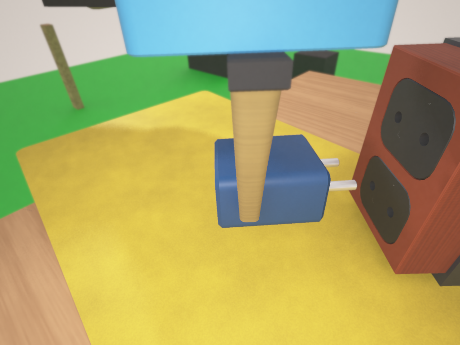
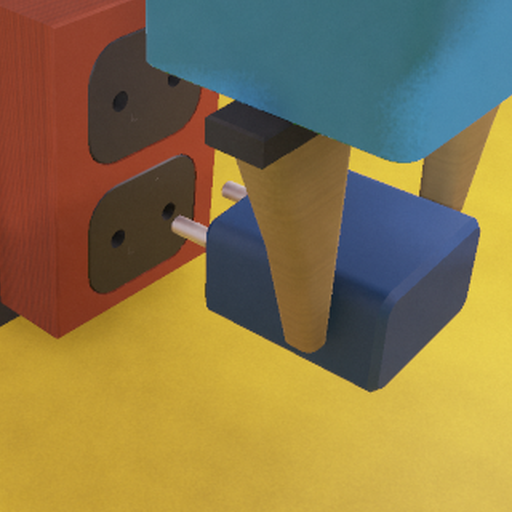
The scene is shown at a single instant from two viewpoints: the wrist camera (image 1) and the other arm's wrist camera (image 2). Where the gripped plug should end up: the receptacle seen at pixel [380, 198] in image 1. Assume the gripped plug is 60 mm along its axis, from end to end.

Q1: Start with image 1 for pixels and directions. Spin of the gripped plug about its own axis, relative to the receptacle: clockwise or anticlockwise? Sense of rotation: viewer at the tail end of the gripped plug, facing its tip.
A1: Anticlockwise
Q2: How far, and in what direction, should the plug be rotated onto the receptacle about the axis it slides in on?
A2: 4 degrees clockwise
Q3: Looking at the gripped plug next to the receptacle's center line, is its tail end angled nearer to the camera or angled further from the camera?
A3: Nearer
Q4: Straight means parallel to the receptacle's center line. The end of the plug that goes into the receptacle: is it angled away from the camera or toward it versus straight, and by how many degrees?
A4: Away from the camera, 2°
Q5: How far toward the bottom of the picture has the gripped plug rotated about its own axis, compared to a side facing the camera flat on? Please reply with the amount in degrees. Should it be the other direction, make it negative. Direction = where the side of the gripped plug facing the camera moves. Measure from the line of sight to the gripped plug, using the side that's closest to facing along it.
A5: 35
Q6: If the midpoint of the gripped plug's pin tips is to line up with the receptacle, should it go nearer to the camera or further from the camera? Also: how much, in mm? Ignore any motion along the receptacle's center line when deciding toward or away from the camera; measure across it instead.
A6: 9 mm further
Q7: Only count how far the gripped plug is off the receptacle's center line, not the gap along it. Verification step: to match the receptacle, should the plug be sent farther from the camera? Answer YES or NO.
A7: YES
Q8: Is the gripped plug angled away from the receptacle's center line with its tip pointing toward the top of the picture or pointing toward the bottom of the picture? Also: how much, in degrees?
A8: 2° up
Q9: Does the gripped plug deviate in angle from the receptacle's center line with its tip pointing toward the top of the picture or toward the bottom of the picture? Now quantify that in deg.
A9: 2° up
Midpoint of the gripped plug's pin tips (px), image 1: [346, 172]
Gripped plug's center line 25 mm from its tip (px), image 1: [292, 176]
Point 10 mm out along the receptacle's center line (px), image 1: [360, 198]
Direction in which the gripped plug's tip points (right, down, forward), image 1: [1.00, -0.06, 0.02]
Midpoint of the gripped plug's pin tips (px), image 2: [201, 205]
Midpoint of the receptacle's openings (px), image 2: [143, 224]
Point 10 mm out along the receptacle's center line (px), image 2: [172, 239]
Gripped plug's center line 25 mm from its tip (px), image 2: [288, 244]
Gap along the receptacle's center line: 20 mm
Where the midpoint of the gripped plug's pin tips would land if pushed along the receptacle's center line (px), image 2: [141, 176]
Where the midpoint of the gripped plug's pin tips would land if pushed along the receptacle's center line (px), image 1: [389, 171]
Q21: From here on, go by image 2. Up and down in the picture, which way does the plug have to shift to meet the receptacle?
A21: Down
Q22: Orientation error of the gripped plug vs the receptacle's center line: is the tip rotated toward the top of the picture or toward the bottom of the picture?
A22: Down
